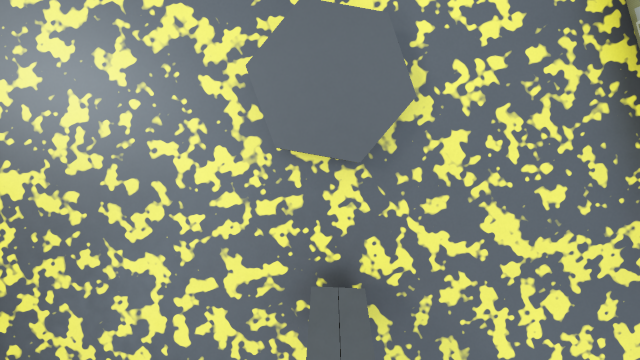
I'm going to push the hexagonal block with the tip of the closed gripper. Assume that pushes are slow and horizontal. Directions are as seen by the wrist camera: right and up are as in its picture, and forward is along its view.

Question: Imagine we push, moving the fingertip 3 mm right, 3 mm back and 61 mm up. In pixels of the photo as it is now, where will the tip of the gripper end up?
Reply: (346, 131)

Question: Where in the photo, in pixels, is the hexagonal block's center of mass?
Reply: (330, 84)

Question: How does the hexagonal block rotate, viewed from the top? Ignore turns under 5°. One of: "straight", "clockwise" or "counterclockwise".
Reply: counterclockwise
